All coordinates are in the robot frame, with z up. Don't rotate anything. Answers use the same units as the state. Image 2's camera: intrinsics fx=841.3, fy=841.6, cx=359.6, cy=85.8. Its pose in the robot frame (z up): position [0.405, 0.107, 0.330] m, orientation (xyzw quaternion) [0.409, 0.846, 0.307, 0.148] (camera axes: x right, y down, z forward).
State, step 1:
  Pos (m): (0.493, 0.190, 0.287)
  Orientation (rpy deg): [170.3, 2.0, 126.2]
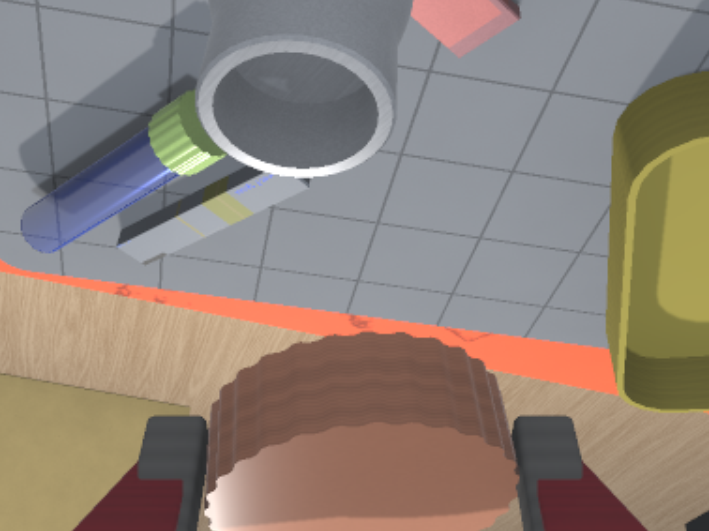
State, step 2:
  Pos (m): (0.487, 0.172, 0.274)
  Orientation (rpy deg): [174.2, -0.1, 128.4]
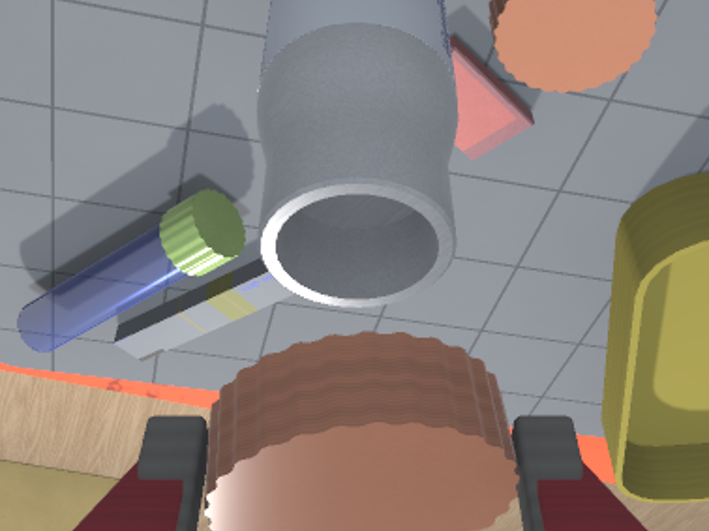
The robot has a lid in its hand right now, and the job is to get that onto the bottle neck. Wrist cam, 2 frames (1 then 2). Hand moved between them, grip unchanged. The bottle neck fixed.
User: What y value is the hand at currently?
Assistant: 0.172 m
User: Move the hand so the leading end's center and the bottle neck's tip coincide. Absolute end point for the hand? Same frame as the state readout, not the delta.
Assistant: (0.488, 0.173, 0.245)
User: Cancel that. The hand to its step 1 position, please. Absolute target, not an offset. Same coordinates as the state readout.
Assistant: (0.493, 0.190, 0.287)
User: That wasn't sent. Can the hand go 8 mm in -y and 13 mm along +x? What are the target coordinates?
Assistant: (0.500, 0.164, 0.274)
